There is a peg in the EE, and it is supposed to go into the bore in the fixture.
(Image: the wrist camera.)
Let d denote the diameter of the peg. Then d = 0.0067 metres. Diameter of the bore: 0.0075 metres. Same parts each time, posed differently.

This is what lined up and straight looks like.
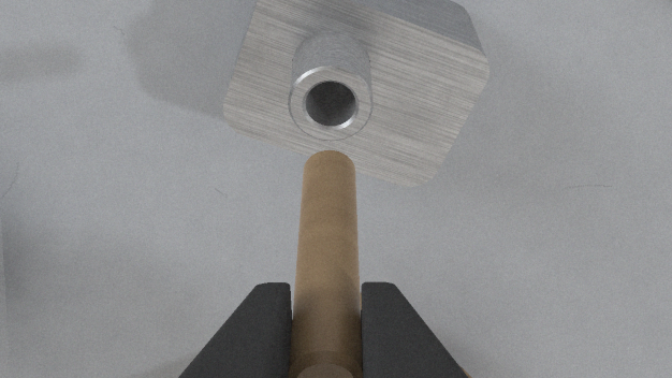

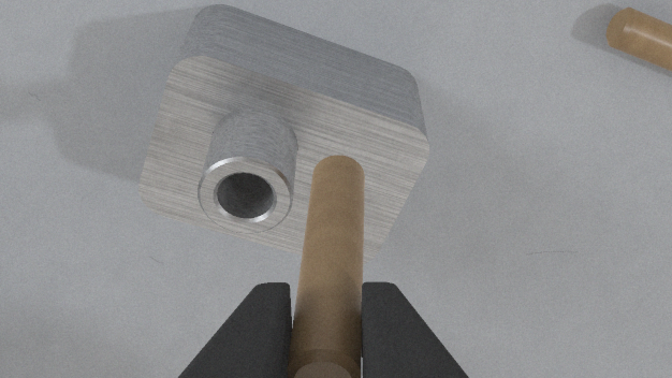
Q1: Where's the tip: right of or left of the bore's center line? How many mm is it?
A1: Right, 11.8 mm
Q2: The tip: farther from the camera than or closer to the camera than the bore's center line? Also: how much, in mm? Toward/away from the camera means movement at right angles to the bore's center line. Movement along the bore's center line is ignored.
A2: Closer, 5.8 mm
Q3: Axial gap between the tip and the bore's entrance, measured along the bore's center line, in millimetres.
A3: 0.8 mm

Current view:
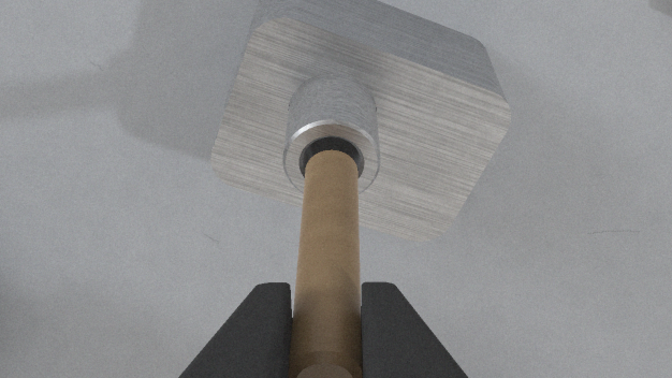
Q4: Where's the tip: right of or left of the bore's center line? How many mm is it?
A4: 0.0 mm
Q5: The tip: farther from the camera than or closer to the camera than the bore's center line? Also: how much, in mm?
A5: Farther, 0.3 mm
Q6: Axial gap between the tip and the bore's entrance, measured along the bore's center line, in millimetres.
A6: 0.8 mm

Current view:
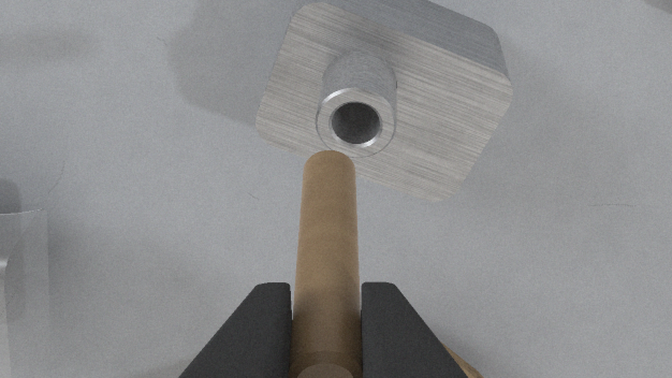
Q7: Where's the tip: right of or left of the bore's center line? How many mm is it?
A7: Left, 2.9 mm
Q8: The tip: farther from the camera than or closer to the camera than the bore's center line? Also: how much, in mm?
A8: Closer, 4.7 mm
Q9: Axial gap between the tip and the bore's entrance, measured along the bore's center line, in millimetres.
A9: 19.3 mm

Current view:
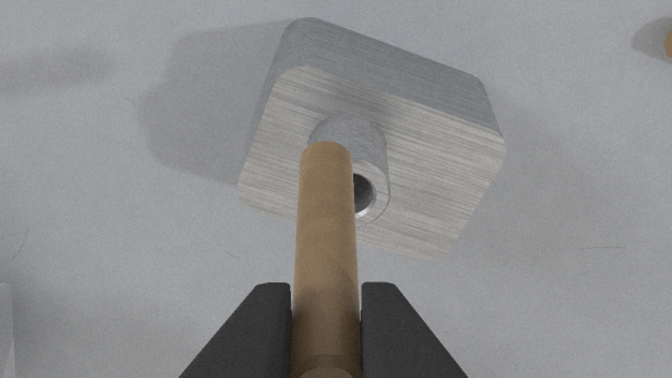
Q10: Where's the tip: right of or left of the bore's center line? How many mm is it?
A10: Left, 3.0 mm
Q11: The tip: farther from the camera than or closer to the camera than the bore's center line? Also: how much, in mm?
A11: Closer, 11.7 mm
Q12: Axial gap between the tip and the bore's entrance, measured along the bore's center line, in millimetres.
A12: 8.0 mm

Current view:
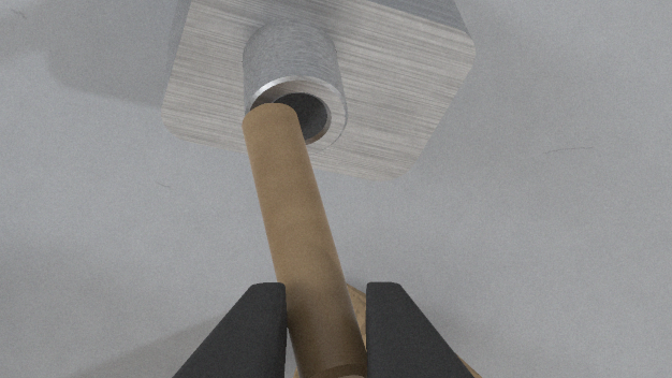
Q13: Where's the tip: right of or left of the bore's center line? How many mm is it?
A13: Left, 3.4 mm
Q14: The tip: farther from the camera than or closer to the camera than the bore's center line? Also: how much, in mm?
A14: Closer, 1.3 mm
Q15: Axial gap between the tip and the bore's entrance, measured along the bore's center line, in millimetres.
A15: 0.7 mm

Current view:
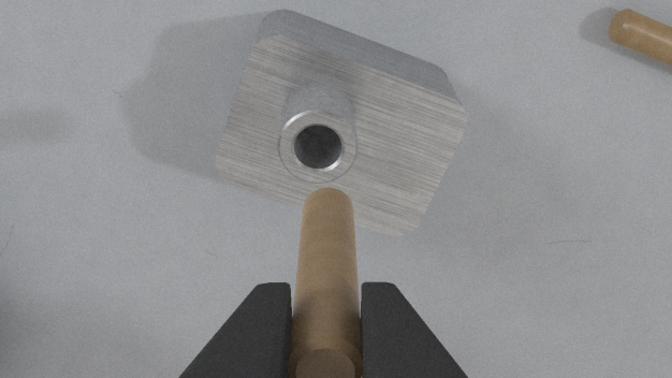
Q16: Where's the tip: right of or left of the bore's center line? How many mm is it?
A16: Right, 1.4 mm
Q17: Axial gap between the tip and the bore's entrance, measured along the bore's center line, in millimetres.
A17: 19.7 mm

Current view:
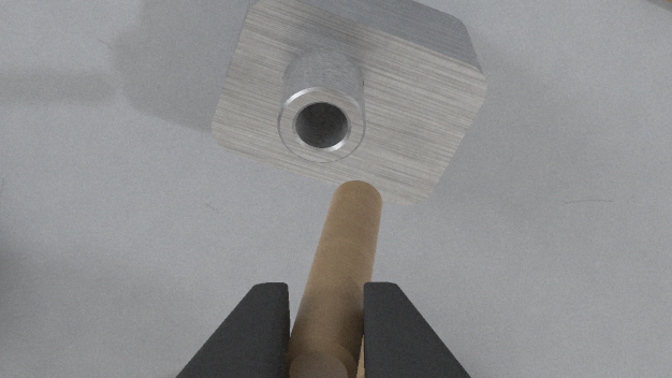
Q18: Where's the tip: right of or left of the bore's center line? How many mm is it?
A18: Right, 4.9 mm
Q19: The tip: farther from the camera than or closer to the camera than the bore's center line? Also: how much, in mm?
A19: Farther, 3.6 mm
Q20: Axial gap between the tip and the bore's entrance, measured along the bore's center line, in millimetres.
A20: 12.5 mm
